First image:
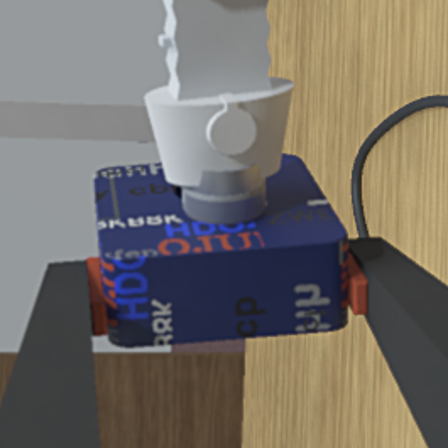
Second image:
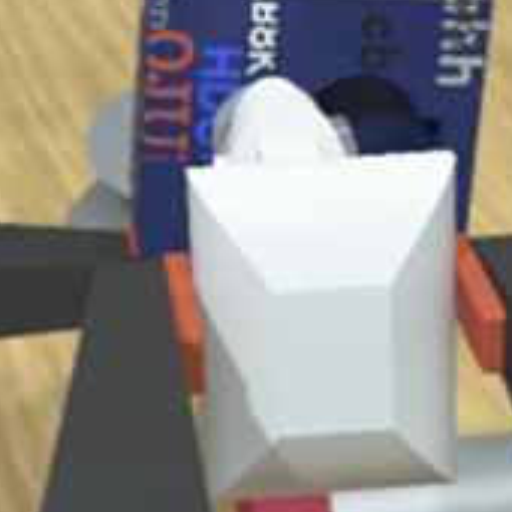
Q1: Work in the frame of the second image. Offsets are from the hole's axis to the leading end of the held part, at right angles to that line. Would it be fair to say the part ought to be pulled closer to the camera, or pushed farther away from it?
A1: pushed
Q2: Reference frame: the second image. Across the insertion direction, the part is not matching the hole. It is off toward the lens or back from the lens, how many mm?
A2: Toward the lens, 5 mm.
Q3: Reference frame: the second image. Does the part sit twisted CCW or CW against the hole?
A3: It sits twisted 6.5° CCW.
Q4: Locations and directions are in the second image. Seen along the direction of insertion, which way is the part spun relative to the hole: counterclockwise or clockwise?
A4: It's spun counterclockwise.
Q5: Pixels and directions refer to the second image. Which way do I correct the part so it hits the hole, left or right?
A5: right
